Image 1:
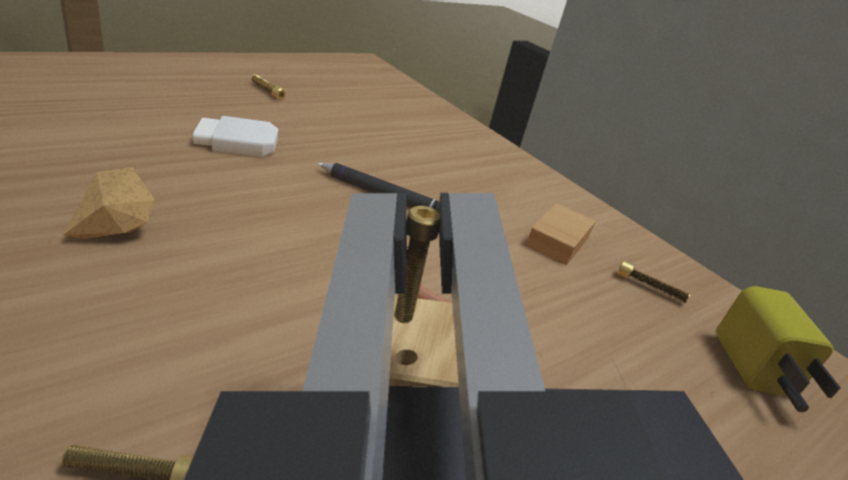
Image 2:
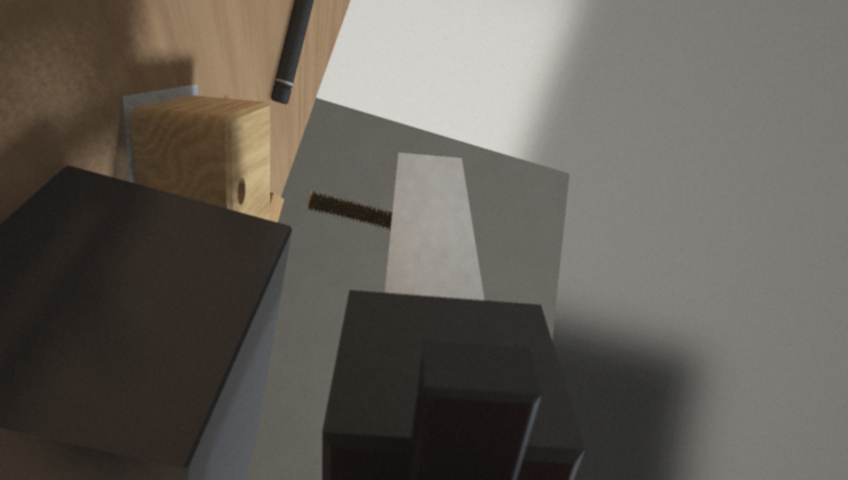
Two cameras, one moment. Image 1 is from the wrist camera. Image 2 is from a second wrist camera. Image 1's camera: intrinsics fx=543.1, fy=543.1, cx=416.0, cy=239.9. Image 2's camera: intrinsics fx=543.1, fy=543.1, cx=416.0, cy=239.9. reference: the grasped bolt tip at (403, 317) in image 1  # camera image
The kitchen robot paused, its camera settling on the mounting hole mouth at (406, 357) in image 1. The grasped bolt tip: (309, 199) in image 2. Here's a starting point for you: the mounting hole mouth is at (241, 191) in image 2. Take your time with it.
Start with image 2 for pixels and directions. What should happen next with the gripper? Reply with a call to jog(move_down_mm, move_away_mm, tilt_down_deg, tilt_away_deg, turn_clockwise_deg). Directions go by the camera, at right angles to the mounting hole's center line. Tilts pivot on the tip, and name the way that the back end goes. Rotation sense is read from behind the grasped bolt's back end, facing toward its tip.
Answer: jog(-0.8, 2.7, -10, -5, 0)
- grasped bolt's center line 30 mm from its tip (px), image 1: (421, 233)
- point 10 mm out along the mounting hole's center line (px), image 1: (405, 333)
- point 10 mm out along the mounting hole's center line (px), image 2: (279, 194)
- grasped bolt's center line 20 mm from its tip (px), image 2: (382, 218)
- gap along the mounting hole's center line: 19 mm
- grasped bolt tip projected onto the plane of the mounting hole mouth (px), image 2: (238, 194)
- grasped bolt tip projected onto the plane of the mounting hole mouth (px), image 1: (404, 363)
